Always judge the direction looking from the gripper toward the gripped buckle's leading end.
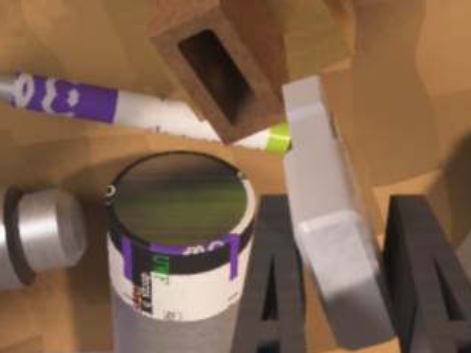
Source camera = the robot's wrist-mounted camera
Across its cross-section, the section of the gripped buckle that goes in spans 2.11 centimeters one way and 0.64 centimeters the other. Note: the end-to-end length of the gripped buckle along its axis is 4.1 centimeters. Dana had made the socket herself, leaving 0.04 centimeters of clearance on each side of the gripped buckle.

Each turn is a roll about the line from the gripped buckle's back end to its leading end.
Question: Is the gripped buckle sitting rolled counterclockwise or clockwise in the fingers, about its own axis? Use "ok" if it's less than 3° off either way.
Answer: counterclockwise
